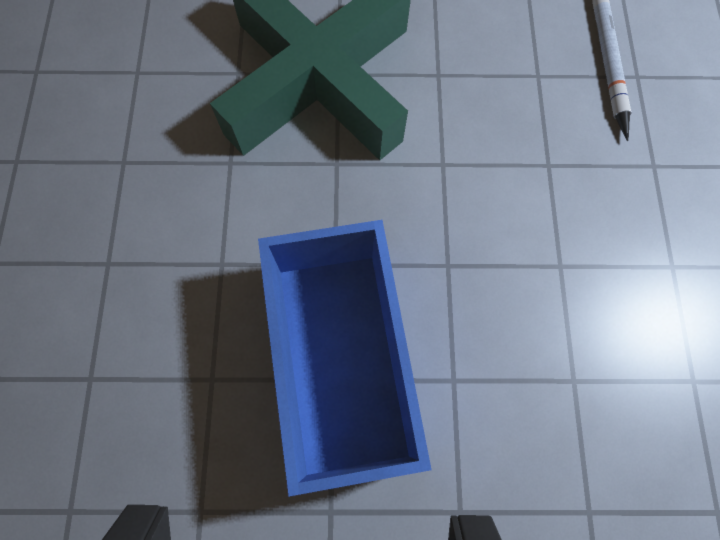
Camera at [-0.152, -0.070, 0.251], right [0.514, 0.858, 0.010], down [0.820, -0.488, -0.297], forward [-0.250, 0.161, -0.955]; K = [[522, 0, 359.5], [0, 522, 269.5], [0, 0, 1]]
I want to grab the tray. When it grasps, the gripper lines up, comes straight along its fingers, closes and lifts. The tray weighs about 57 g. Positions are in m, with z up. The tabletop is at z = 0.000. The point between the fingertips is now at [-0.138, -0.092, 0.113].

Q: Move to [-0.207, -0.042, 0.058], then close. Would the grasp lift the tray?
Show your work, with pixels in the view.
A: Open fingertips: [260, 262] and [430, 267]
Their height above the table: 0.058 m
Way in: clear.
Between the pads: nothing. They close 0.016 m short of it.
Answer: No.

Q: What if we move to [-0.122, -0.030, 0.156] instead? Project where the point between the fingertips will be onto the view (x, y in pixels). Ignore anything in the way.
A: [642, 462]

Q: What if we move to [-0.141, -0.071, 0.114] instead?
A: [375, 476]

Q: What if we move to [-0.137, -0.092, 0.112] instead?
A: [311, 537]

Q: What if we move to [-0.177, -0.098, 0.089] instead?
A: [233, 408]

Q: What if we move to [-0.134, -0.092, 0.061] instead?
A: [328, 516]

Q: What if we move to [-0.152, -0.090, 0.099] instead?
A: [291, 472]

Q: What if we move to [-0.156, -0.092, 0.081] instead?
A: [288, 459]
